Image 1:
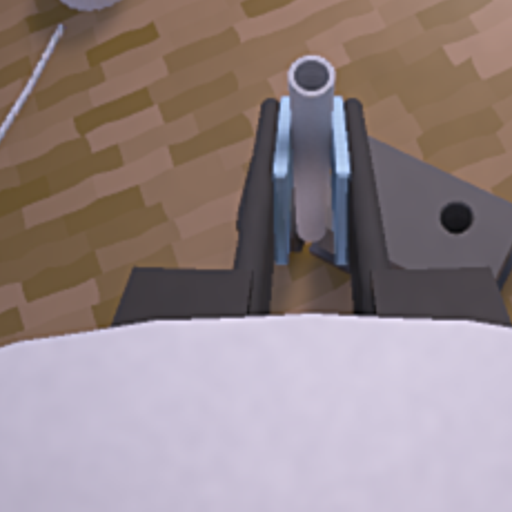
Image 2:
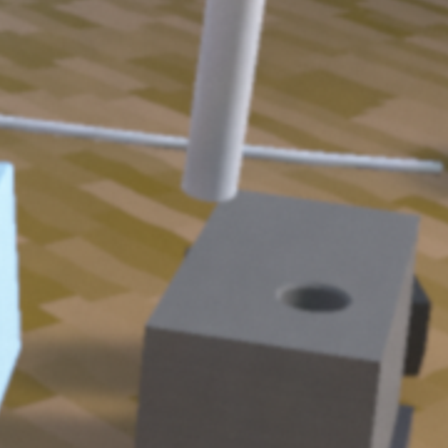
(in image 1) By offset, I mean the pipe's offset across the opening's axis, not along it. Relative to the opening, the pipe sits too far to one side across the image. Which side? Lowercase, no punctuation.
left
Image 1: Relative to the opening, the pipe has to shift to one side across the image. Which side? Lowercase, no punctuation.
right
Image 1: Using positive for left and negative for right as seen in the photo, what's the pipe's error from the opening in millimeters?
+36.1 mm
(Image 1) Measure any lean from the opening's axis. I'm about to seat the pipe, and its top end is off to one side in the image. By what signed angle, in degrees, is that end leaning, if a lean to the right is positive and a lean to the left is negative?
7°
